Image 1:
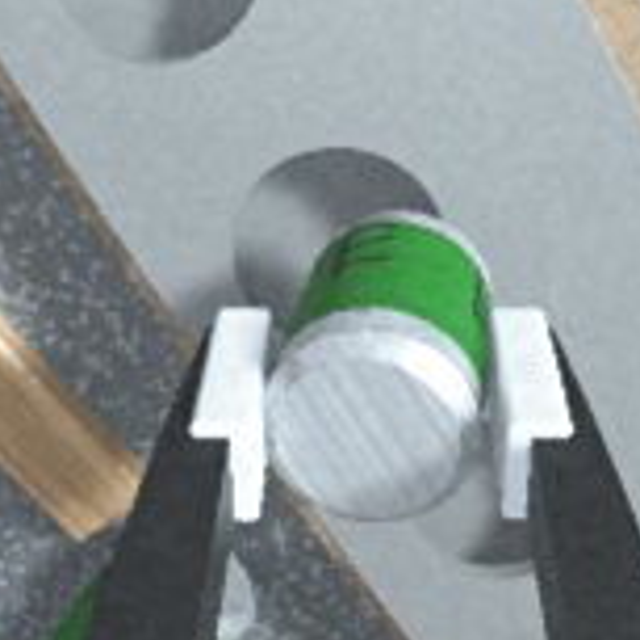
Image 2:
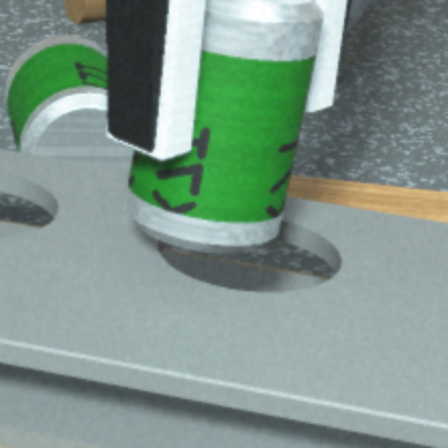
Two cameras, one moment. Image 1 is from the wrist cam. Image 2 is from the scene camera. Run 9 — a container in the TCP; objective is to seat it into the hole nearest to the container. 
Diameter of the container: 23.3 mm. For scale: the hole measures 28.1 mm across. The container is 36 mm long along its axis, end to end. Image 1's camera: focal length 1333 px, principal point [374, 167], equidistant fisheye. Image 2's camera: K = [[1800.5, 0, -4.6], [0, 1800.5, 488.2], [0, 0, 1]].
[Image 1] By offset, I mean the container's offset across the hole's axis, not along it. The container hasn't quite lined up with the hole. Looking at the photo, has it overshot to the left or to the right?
It has overshot to the right.
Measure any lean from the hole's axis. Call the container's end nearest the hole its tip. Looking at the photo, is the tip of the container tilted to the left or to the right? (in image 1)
To the right.
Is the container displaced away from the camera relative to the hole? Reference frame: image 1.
Yes
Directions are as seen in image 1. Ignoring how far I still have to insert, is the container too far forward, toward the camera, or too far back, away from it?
It's too far back.
